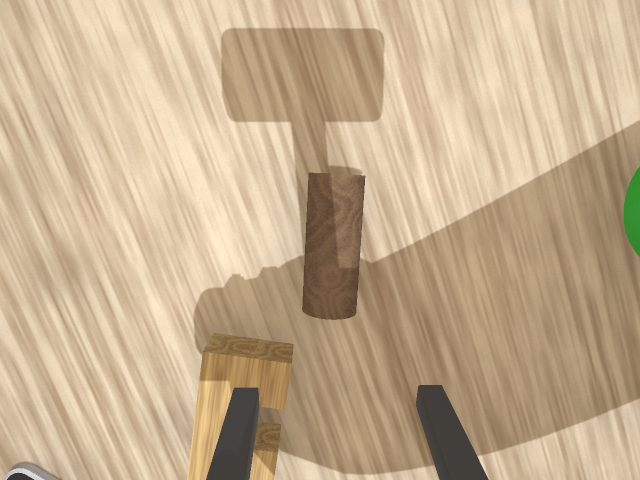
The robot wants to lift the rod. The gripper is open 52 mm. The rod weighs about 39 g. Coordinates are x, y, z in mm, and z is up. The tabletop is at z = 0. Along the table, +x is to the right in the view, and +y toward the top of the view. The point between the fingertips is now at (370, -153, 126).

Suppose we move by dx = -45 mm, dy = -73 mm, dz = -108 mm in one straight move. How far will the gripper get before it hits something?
About 122 mm
